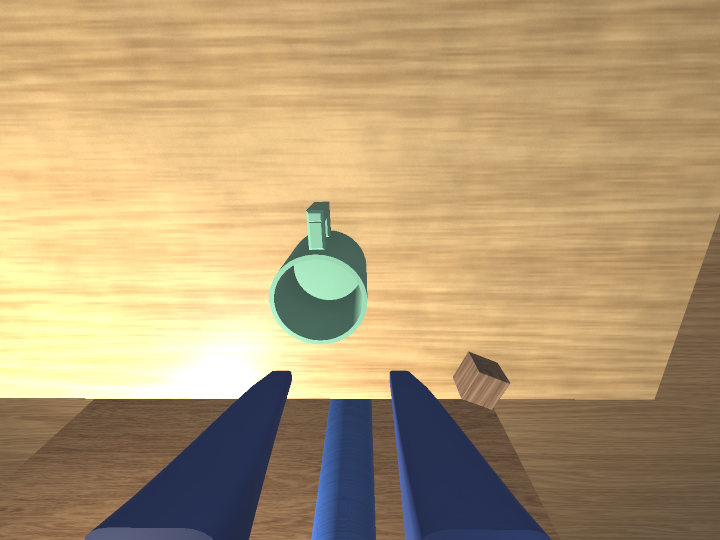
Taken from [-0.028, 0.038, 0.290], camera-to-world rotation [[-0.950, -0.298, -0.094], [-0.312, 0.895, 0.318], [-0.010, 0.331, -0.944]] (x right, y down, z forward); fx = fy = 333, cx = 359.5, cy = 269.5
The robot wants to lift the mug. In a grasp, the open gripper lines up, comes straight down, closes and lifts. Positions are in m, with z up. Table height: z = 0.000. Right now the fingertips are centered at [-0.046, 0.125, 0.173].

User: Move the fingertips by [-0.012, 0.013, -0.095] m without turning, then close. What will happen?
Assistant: The fingers miss it, and close on air.

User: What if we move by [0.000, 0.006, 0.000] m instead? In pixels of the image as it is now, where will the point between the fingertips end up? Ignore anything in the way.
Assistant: [336, 387]

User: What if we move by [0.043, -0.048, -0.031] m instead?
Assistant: [284, 221]

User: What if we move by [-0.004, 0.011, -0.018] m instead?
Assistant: [344, 373]

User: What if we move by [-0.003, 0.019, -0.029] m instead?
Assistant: [339, 370]

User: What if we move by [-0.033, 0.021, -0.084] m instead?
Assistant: [385, 336]

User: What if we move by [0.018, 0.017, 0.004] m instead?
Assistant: [287, 401]

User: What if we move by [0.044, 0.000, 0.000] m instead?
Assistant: [237, 347]

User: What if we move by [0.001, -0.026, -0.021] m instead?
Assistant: [358, 301]
